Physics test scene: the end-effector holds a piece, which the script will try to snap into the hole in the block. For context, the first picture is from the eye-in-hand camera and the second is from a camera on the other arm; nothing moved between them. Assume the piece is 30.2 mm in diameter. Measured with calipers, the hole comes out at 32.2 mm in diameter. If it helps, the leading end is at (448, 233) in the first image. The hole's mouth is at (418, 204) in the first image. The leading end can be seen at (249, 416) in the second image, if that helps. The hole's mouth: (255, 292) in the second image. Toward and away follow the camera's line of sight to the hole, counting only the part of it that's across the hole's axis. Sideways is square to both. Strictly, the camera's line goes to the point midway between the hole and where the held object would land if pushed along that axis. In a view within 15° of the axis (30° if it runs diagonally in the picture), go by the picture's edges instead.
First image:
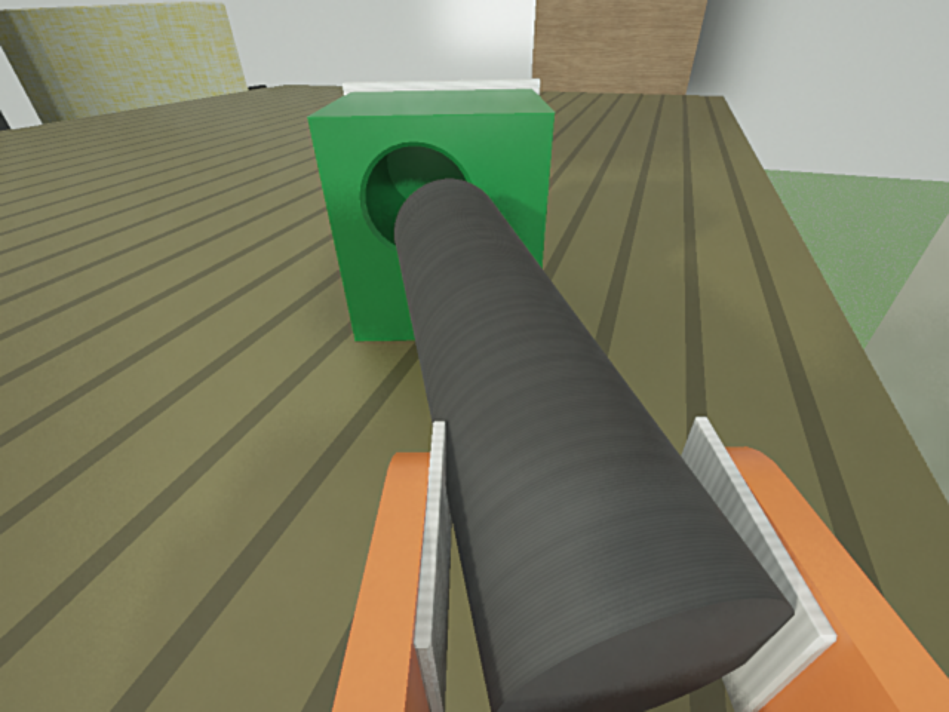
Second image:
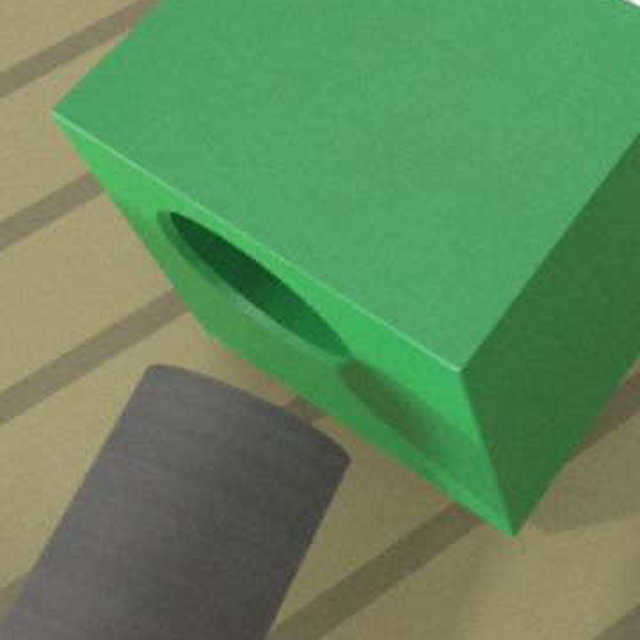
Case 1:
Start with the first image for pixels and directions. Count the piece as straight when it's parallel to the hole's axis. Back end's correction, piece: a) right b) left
b
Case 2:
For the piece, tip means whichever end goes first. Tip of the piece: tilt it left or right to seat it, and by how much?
Right by 12.3°
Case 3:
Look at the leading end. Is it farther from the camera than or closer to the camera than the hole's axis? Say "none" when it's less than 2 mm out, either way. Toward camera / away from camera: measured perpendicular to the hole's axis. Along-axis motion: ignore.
none
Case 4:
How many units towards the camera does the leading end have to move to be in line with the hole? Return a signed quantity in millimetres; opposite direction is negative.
1.5
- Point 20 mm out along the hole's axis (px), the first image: (411, 228)
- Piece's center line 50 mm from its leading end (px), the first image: (492, 334)
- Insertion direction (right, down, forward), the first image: [-0.01, -0.59, 0.80]
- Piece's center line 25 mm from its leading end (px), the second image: (155, 594)
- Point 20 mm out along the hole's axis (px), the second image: (156, 408)
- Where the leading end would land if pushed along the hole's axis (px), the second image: (313, 337)
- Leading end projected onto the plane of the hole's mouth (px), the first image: (450, 217)
